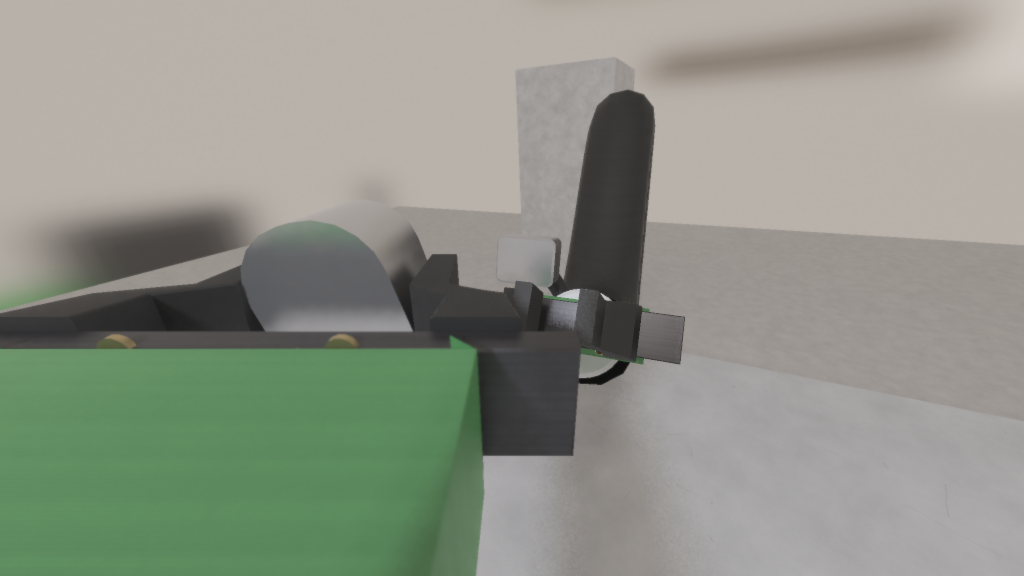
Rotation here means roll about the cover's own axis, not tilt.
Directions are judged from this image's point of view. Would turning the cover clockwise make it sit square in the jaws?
Yes
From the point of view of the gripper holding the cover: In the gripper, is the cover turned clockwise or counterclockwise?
Counterclockwise
